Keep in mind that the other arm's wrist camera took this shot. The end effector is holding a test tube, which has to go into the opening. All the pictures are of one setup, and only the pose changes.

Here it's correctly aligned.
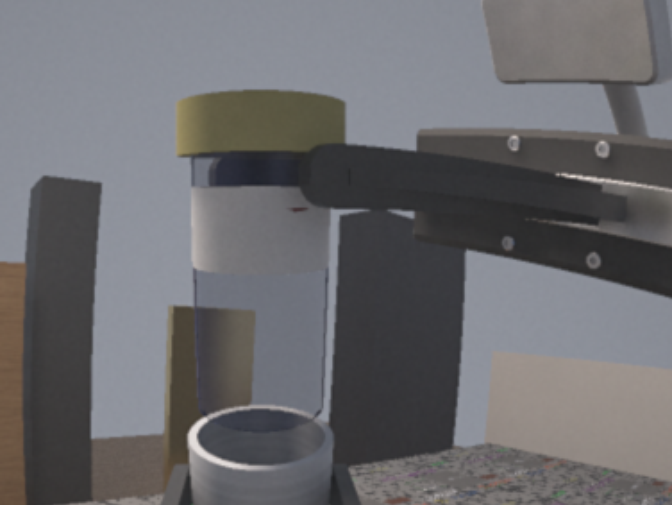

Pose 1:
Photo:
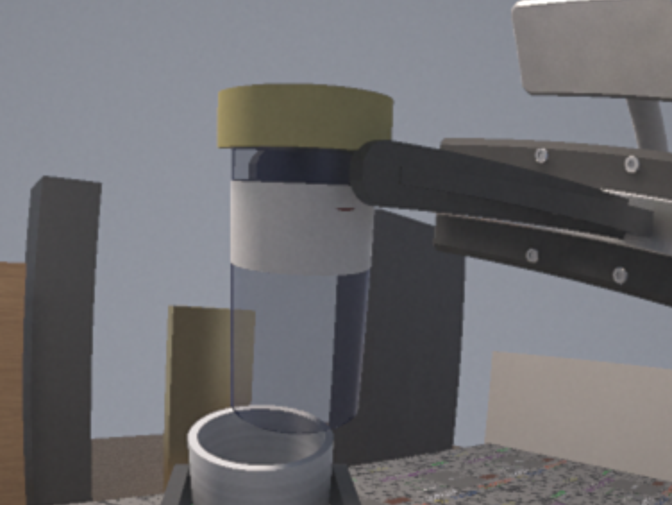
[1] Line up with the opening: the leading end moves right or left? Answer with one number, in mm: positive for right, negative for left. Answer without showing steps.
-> -7

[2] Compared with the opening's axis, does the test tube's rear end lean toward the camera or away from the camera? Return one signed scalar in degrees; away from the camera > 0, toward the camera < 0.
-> -2

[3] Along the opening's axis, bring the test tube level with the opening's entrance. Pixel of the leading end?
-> (293, 438)

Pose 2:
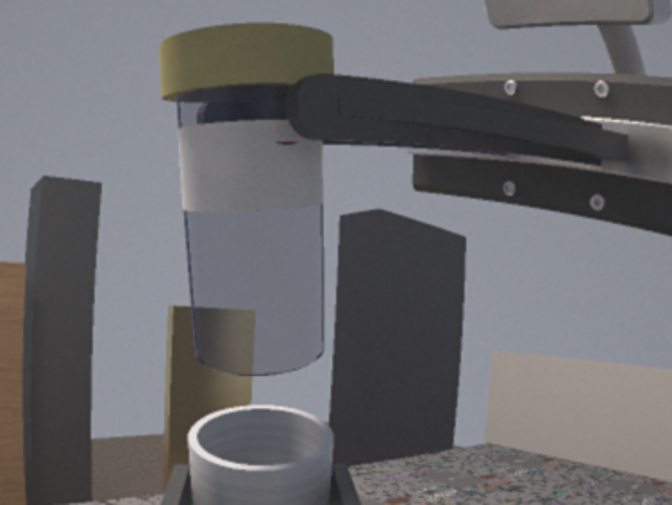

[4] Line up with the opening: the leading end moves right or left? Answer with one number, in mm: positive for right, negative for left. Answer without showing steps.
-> 0

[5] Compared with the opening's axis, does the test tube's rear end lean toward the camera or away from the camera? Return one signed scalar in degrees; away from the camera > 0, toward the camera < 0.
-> -3

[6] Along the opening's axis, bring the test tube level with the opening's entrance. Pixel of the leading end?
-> (259, 432)

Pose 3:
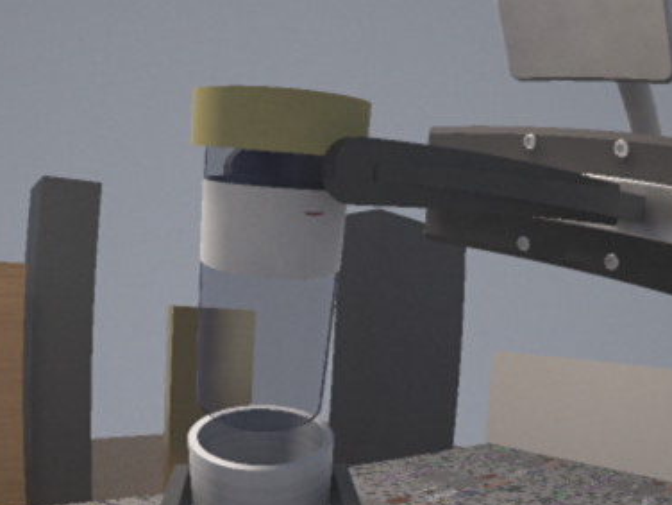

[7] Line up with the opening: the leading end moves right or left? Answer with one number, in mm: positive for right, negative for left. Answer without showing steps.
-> 0

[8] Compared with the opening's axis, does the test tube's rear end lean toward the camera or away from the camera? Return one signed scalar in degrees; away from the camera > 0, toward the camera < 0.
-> -5

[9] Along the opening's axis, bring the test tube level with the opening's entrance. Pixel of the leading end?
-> (259, 434)

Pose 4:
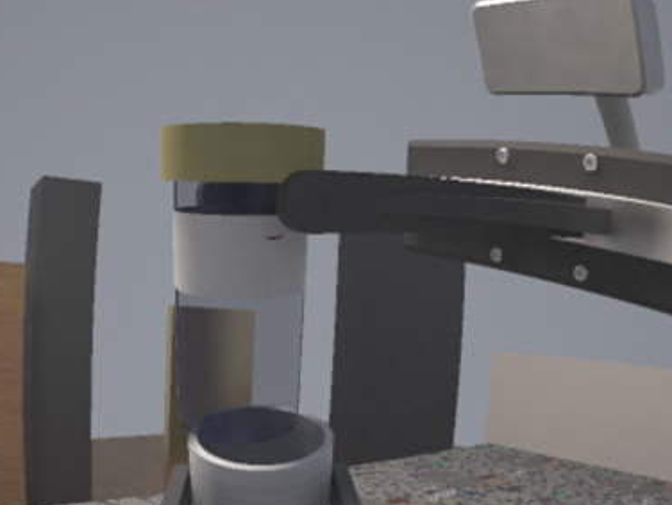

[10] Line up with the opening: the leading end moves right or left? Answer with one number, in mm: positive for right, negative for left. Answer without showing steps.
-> 5

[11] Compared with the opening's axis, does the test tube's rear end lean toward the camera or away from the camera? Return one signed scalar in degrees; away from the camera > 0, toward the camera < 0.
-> -2

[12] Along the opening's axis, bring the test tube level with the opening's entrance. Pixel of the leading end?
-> (238, 425)

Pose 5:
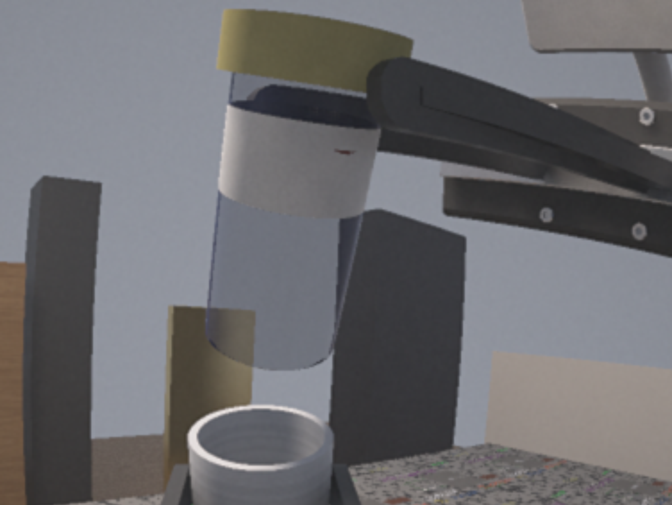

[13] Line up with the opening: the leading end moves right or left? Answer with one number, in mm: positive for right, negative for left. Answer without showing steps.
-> -2

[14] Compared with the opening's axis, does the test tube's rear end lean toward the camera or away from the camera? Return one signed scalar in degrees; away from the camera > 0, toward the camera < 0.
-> -14

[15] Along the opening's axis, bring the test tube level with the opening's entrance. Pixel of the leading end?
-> (268, 431)

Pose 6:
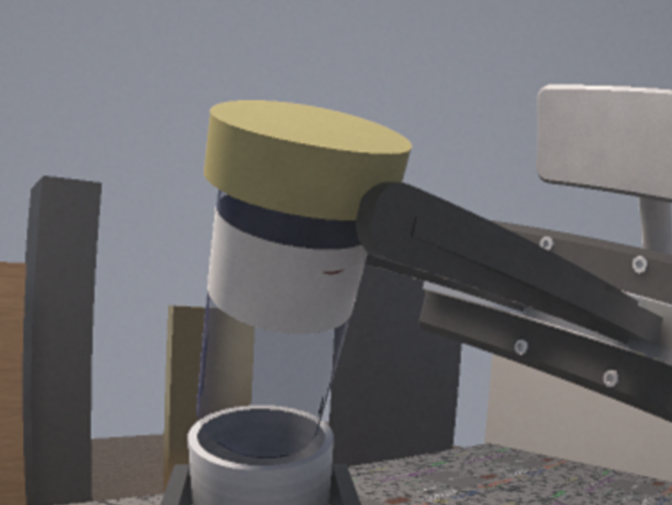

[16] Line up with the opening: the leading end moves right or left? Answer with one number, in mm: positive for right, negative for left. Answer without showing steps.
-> 1

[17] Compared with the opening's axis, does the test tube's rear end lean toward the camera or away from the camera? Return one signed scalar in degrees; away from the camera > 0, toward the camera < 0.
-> -18

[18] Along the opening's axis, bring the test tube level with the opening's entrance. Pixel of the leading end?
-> (258, 433)

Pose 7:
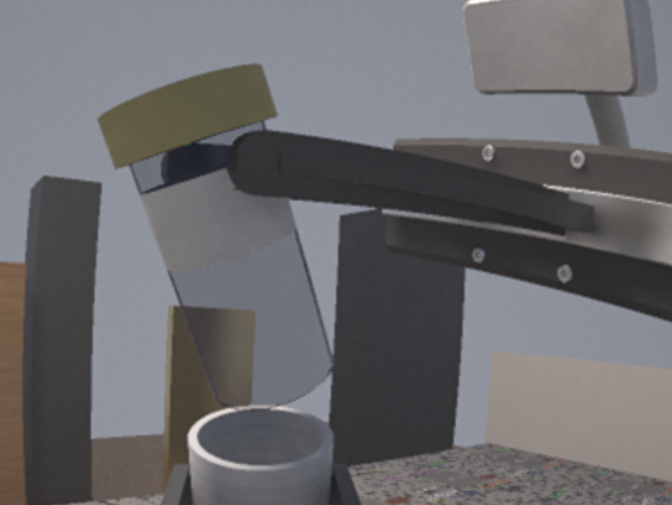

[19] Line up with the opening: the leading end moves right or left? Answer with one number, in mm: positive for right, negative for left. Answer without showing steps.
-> -3

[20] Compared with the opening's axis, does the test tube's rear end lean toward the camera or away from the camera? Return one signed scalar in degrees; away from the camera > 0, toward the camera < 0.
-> -6

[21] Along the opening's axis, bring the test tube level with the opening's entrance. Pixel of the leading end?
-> (274, 428)
